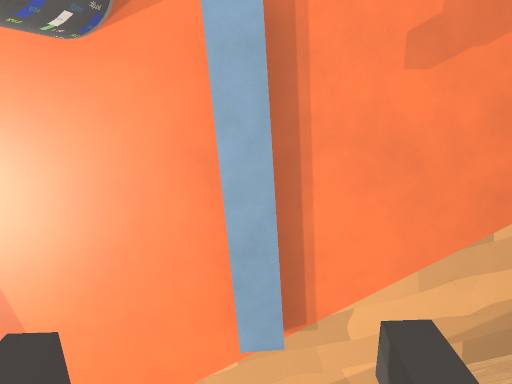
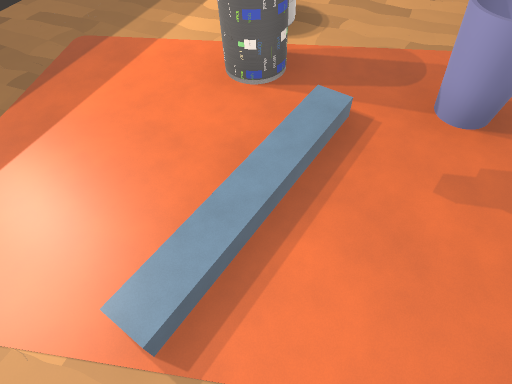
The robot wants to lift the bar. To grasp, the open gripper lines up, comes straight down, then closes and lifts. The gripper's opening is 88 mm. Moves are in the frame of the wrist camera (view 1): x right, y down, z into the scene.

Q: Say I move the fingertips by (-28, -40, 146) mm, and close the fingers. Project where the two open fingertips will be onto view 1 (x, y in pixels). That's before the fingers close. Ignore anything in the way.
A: (139, 201) and (264, 197)

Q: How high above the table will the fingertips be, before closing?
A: 7 mm

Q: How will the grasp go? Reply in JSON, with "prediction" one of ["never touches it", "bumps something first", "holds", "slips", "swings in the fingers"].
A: {"prediction": "bumps something first"}

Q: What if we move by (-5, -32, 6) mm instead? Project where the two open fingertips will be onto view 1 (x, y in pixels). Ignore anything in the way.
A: (63, 241) and (353, 232)
